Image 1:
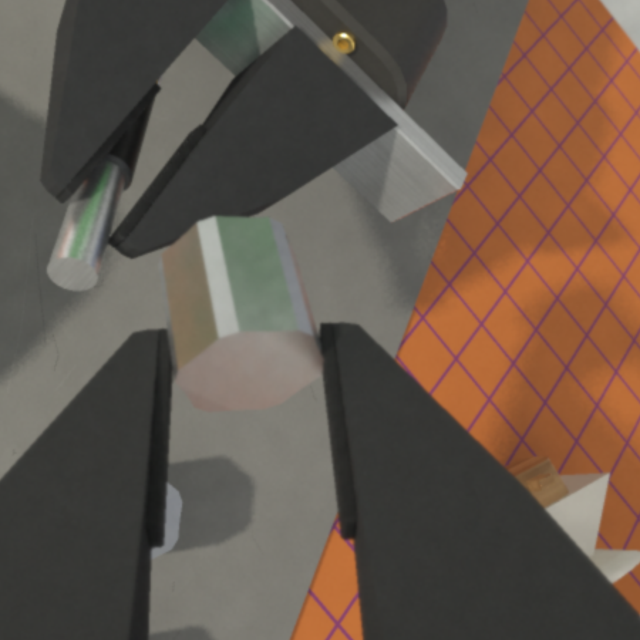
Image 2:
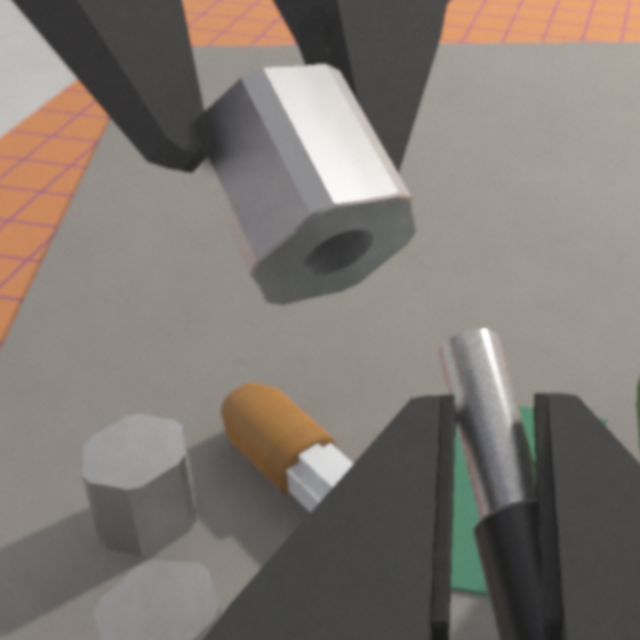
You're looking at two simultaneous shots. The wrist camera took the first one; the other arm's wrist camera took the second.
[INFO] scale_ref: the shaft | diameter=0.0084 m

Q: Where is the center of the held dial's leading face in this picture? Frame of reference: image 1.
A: (227, 258)
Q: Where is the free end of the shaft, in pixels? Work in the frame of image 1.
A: (72, 274)
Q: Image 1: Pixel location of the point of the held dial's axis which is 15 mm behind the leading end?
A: (245, 340)
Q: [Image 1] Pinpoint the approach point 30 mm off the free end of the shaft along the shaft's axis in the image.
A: (20, 437)
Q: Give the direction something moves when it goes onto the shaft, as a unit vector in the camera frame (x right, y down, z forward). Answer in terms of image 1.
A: [0.08, -0.67, 0.74]
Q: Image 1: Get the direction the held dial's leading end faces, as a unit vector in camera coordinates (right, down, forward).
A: [-0.19, -0.71, 0.68]
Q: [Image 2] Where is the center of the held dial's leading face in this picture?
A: (338, 252)
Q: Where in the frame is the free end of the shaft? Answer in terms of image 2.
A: (468, 345)
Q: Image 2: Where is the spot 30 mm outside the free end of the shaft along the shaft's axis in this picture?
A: (423, 176)
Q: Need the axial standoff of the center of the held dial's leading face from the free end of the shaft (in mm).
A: 2.9 mm
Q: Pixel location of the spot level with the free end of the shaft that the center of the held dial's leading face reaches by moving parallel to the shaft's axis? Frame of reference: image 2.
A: (342, 273)
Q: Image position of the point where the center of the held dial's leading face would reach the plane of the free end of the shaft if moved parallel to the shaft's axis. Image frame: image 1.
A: (229, 244)
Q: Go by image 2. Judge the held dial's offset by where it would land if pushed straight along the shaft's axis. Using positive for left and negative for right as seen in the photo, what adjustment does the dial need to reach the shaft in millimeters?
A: -13.0 mm
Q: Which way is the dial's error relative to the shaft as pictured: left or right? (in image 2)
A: Left
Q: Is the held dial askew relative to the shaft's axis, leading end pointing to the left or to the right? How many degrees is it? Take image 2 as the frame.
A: right, 14°
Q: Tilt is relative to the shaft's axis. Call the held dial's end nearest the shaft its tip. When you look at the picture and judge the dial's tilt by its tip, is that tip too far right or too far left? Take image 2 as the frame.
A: The tip is too far right.
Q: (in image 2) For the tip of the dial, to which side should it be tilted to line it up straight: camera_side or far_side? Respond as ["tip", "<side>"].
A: ["tip", "camera_side"]
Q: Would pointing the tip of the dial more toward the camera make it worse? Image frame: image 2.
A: No
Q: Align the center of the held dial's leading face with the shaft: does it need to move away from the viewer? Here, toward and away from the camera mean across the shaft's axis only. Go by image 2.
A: yes
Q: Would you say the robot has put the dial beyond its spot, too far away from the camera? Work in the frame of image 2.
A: No
